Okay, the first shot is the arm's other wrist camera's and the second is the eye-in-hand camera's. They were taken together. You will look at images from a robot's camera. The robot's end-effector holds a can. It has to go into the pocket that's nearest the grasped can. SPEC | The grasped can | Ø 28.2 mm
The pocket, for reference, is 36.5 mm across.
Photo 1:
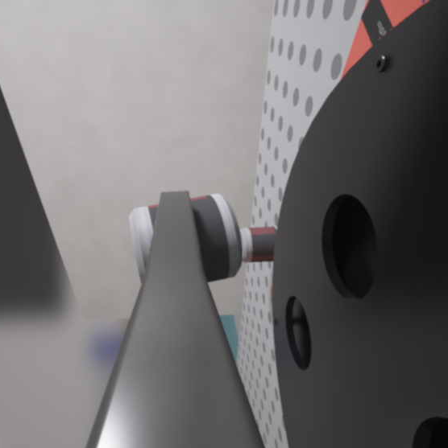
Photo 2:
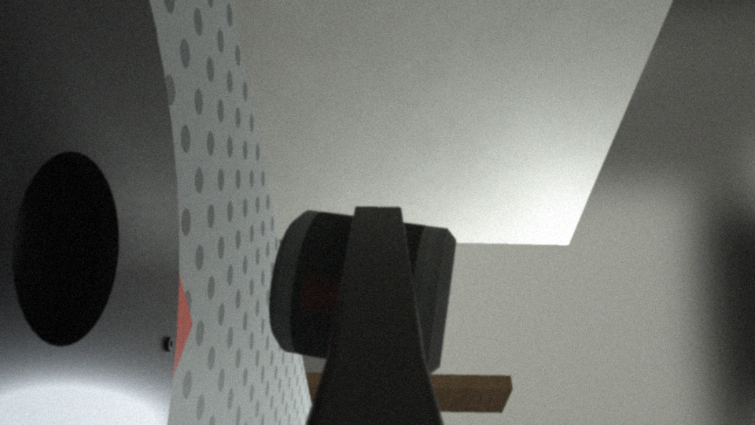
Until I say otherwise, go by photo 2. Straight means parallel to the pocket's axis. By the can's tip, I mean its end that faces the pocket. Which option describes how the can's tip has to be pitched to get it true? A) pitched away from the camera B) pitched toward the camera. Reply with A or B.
B

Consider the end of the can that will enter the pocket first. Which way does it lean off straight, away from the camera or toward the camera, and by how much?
Away from the camera, 8°

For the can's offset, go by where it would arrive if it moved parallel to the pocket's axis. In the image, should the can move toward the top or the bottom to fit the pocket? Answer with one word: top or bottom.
top

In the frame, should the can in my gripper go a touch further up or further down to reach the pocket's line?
up

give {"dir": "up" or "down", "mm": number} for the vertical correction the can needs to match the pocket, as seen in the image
{"dir": "up", "mm": 5}

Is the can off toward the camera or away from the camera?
away from the camera

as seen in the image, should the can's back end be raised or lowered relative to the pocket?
it should be raised.
